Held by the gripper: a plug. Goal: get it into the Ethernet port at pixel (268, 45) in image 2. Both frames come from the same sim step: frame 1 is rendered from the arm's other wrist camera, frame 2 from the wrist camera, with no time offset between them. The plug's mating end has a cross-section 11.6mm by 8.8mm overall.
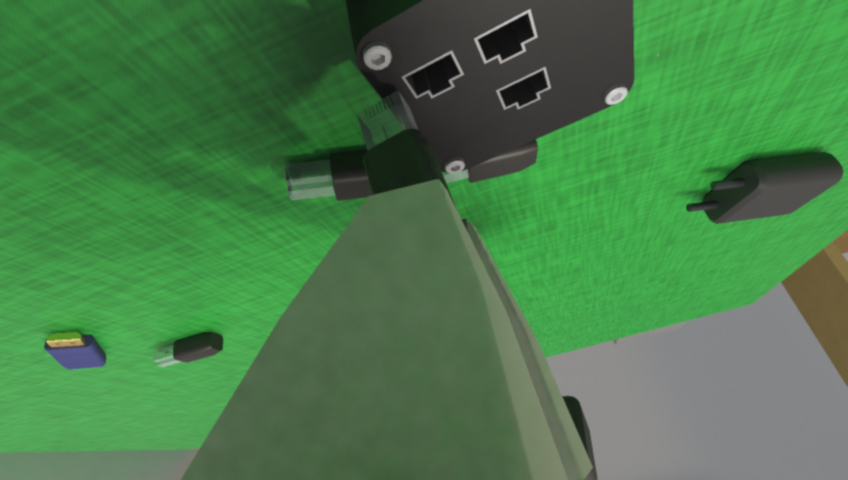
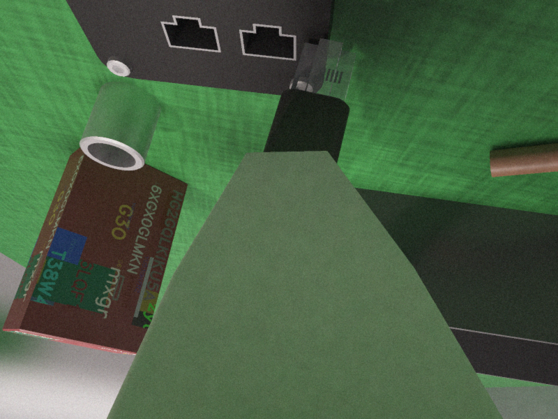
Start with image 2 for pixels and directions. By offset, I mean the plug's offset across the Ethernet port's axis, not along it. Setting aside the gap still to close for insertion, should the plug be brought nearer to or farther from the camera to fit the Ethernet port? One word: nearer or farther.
farther

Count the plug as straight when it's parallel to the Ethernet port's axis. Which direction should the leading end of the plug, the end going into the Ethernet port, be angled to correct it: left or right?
left

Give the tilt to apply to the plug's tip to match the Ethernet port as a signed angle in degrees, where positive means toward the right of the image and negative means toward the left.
-6°

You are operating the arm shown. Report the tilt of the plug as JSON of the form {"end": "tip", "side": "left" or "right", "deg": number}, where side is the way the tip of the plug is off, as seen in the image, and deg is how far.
{"end": "tip", "side": "right", "deg": 6}

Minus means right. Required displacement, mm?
14.3 mm

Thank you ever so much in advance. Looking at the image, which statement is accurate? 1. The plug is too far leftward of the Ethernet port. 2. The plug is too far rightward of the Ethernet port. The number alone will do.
2
